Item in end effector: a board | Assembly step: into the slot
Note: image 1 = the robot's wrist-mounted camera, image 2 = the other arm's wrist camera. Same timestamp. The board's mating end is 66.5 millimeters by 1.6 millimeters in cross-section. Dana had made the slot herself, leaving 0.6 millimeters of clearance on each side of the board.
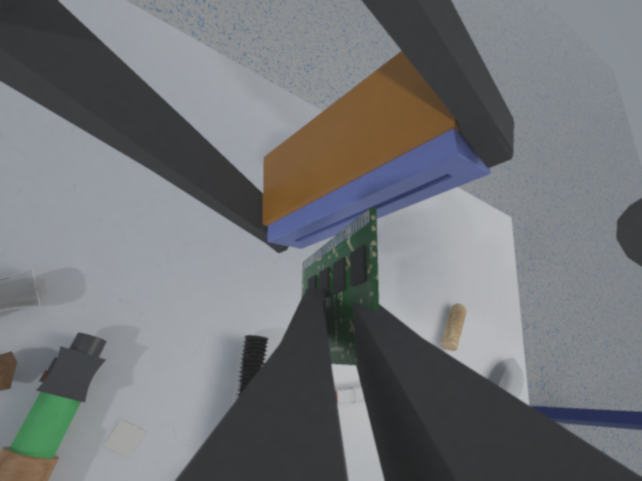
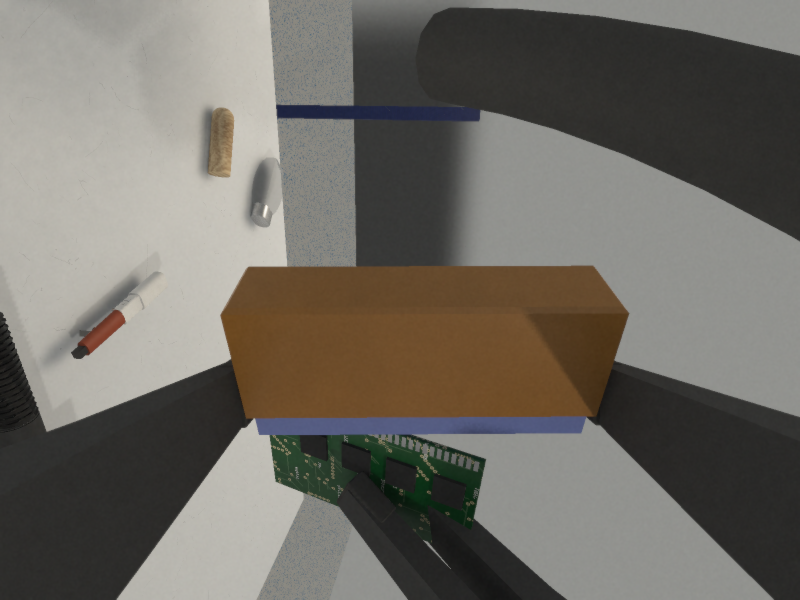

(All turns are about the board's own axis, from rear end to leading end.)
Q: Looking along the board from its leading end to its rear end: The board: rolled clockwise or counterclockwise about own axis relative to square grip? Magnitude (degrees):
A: 18° counterclockwise
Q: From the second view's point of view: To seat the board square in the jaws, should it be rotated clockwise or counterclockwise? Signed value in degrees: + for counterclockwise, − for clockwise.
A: -18
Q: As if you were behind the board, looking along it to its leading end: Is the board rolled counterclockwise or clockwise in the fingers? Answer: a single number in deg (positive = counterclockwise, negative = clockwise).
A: -18
